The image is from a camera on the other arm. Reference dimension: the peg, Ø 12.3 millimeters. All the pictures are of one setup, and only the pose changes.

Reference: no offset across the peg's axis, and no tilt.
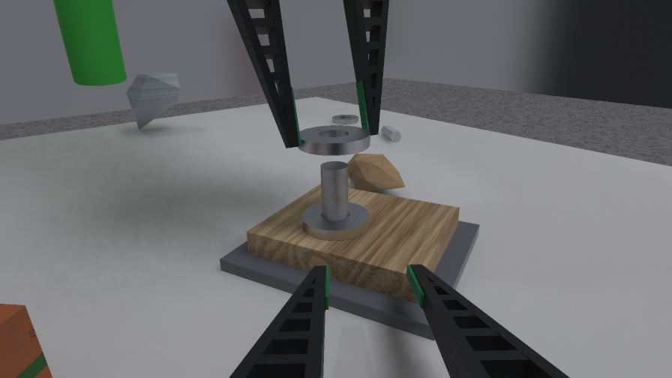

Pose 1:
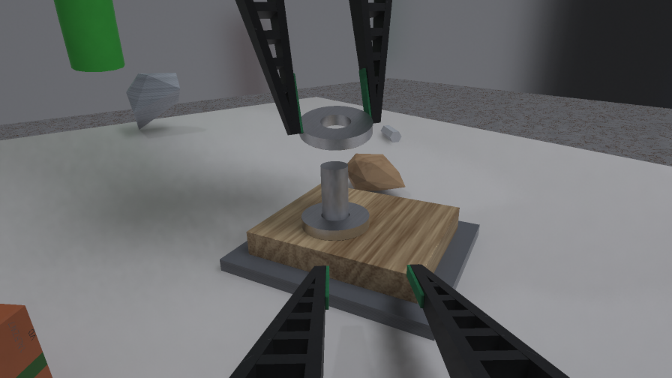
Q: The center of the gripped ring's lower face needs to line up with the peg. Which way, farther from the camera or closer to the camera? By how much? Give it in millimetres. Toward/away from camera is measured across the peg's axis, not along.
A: 1 mm closer

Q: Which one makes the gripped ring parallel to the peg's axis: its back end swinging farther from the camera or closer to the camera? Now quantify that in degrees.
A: 14 degrees farther
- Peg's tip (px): (334, 165)

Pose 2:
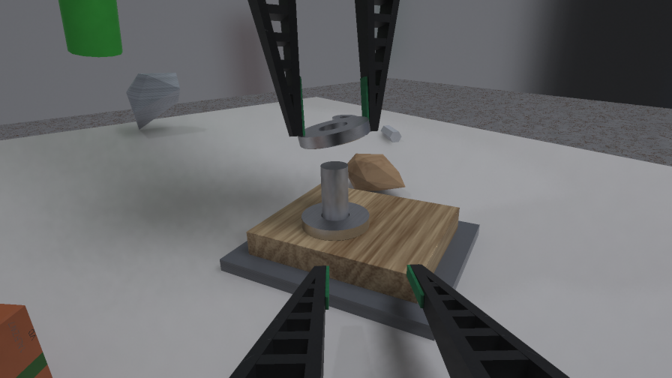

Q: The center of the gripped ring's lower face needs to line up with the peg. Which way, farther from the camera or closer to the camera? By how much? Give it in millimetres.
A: 2 mm closer

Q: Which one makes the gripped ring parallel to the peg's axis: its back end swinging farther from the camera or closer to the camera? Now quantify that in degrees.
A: 2 degrees closer
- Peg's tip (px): (334, 165)

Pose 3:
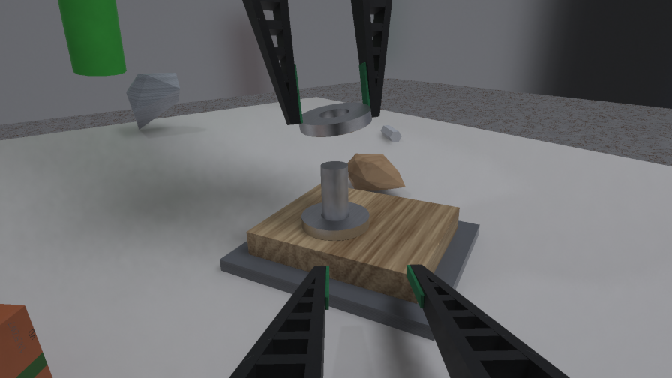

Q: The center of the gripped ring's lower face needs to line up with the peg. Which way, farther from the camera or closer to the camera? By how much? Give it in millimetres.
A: 4 mm closer

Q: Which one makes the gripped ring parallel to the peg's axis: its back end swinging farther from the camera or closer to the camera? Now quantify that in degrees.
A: 4 degrees farther
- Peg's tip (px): (334, 165)

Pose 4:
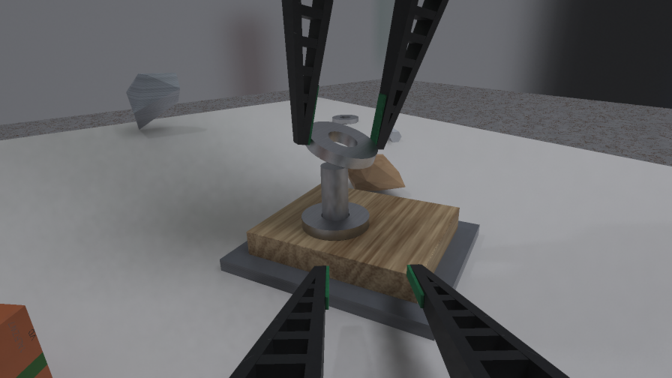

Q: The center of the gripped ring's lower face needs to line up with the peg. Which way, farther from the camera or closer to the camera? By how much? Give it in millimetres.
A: 2 mm farther

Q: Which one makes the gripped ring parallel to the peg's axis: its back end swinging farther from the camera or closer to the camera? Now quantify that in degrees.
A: 10 degrees farther
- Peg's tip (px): (334, 165)

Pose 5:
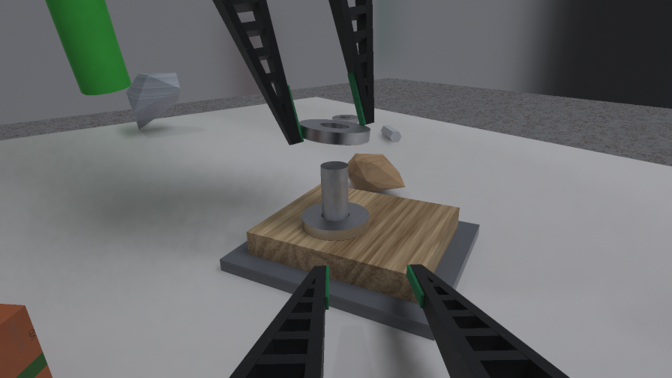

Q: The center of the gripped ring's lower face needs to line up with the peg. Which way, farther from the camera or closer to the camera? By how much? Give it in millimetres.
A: 5 mm closer

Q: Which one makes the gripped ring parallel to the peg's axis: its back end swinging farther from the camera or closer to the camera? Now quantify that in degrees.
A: 3 degrees closer
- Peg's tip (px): (334, 165)

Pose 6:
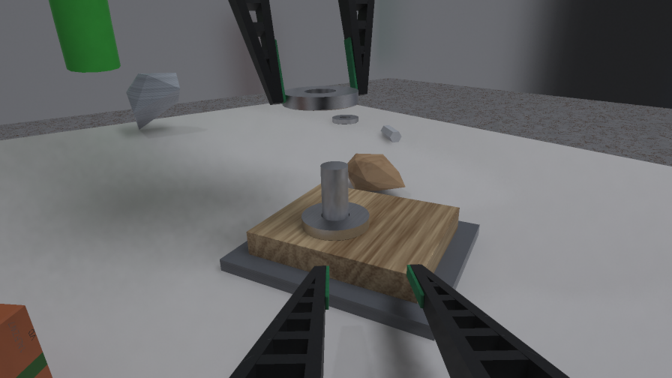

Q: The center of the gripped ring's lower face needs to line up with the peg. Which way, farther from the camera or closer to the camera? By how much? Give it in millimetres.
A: 0 mm

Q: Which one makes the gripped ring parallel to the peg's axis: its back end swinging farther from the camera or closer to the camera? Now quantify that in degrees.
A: 0 degrees
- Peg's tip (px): (334, 165)
